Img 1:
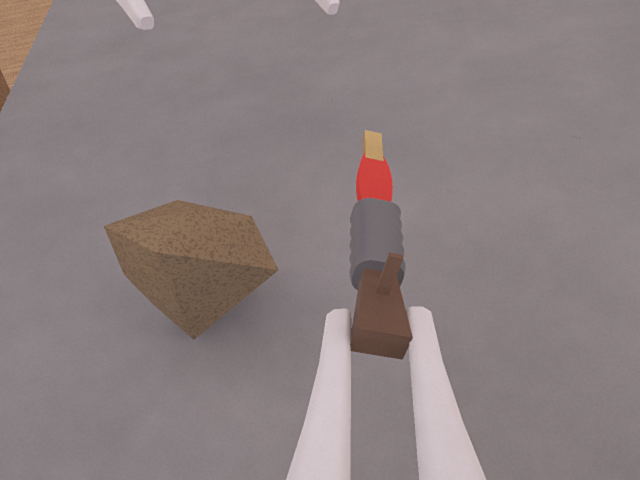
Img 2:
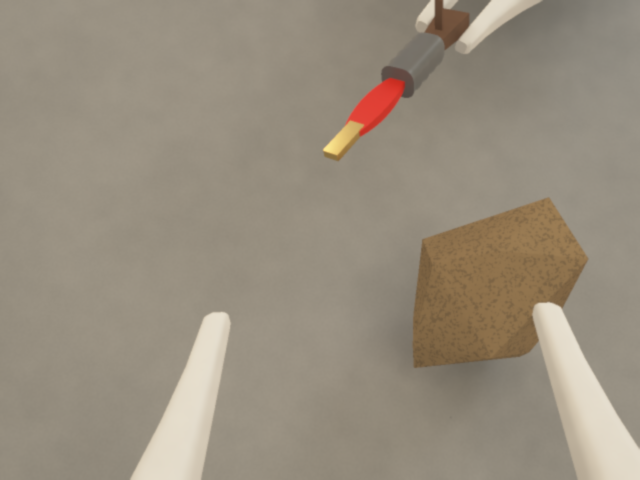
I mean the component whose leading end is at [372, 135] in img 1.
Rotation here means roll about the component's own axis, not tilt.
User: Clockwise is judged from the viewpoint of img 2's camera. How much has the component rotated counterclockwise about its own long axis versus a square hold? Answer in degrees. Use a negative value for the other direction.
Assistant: 17
